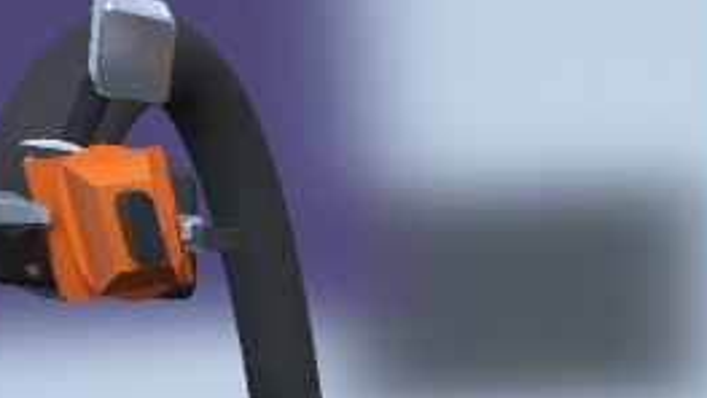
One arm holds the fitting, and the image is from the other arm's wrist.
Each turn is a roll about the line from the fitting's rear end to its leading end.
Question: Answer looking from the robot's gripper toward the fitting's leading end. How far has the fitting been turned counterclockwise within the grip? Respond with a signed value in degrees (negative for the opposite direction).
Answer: -15
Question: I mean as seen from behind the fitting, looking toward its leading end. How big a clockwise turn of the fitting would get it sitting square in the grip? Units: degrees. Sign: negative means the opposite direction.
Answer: -15
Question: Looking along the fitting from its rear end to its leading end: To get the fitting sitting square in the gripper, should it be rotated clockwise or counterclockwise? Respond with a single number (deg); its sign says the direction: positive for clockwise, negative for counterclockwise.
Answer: -15
